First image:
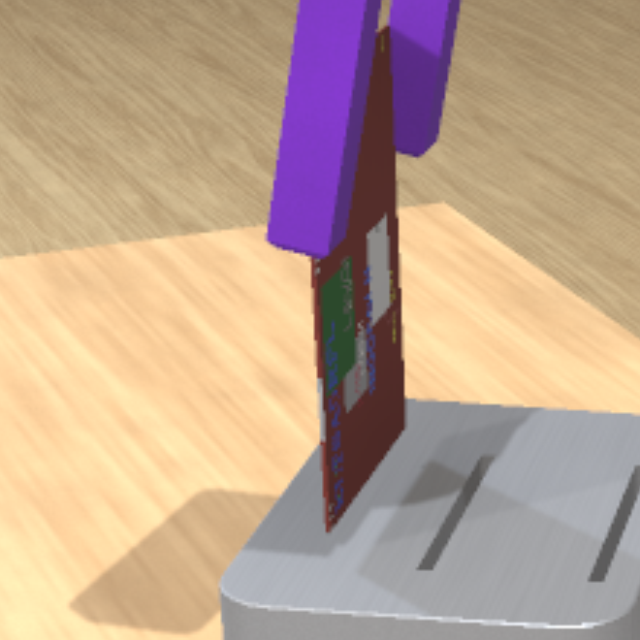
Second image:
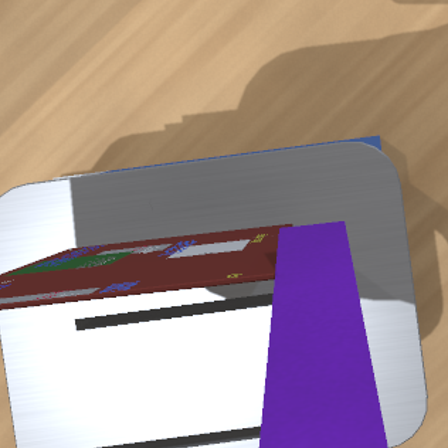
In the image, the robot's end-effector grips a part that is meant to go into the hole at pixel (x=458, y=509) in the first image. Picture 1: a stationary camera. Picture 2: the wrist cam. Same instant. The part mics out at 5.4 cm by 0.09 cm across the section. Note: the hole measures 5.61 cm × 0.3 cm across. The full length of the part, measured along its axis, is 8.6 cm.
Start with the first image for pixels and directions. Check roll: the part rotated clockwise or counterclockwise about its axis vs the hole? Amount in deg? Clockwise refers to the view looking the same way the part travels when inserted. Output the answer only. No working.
1° clockwise

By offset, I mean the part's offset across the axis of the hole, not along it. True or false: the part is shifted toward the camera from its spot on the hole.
False

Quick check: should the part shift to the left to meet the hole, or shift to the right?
It should shift to the right.

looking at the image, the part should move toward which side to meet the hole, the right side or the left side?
the right side

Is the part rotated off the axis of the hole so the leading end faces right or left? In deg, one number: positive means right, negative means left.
0
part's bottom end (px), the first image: (368, 477)
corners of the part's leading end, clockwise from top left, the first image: (400, 429), (404, 430), (332, 530), (327, 530)
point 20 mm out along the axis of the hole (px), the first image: (455, 417)
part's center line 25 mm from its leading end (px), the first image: (362, 361)
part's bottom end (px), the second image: (181, 237)
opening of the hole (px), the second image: (187, 310)
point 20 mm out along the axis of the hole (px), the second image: (173, 327)
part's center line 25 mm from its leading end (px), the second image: (162, 249)
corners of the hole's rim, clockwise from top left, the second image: (74, 319), (298, 289), (300, 301), (76, 331)
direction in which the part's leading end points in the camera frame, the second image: [-0.01, -0.03, 1.00]
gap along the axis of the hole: 5 mm
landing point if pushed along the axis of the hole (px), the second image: (184, 235)
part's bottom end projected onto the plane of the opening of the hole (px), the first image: (369, 499)
